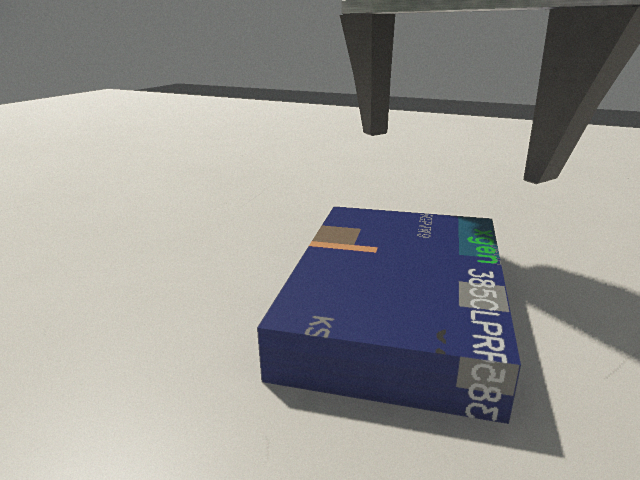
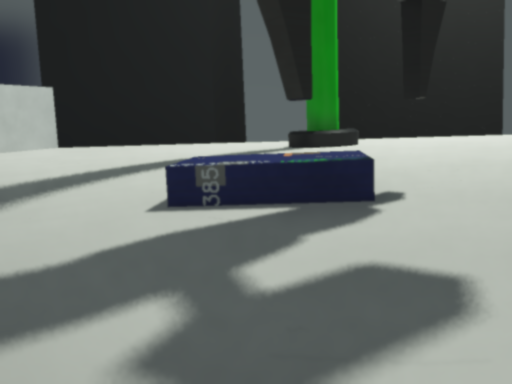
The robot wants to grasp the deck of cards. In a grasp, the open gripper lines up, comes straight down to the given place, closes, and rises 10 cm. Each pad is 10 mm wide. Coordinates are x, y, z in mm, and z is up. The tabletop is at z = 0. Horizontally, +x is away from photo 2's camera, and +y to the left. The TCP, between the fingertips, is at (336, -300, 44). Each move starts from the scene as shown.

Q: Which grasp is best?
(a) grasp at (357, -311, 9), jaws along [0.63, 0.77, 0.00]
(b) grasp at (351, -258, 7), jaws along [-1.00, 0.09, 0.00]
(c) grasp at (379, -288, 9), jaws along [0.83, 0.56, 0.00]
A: (b)

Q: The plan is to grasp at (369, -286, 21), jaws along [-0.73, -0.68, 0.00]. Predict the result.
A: The fingers miss it, and close on air.

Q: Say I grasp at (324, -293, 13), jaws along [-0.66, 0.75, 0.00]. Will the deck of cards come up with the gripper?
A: No

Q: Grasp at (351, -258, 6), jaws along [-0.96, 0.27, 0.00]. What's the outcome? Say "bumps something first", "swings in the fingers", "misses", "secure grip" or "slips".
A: secure grip

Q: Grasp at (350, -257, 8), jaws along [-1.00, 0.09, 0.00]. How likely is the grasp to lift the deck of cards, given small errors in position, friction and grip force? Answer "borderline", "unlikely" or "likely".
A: likely

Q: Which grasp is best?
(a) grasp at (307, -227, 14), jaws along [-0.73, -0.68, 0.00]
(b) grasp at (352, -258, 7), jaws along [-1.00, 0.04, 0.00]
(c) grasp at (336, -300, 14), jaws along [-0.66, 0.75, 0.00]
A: (b)
